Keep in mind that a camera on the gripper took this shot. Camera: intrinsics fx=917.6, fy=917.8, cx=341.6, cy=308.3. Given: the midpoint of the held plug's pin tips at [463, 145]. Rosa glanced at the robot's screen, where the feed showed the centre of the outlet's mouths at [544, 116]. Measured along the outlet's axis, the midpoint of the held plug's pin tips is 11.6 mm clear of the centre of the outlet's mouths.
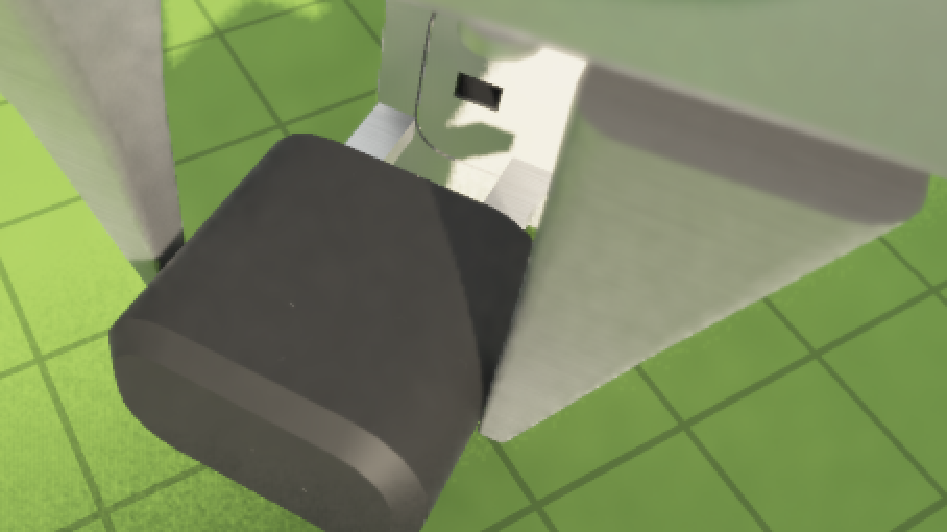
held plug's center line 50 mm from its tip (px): [291, 388]
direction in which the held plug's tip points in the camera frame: [0.48, -0.68, 0.55]
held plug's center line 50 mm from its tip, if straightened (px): [311, 414]
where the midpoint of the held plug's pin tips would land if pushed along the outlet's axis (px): [490, 96]
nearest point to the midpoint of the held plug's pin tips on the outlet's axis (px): [519, 167]

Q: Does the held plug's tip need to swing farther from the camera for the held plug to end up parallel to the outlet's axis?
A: no

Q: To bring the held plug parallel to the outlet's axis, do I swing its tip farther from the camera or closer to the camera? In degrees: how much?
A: closer, 4°

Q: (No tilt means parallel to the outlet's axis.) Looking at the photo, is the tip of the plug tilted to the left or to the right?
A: To the right.

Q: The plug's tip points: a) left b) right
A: b
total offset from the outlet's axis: 9.0 mm
